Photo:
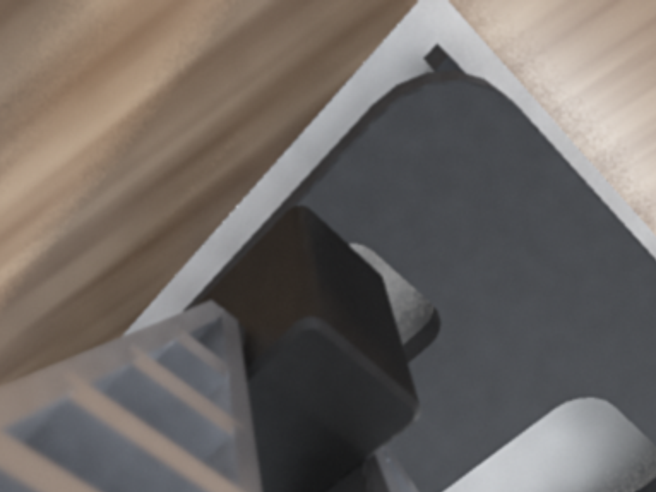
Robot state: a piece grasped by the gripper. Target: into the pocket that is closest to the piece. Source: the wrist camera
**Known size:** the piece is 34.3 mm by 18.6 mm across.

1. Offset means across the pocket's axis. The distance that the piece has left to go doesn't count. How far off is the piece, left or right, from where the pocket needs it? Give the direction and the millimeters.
8 mm left

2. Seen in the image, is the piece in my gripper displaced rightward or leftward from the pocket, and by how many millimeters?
Leftward, 8 mm

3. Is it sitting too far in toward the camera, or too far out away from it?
Too far in toward the camera

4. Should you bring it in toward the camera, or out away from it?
Out away from it
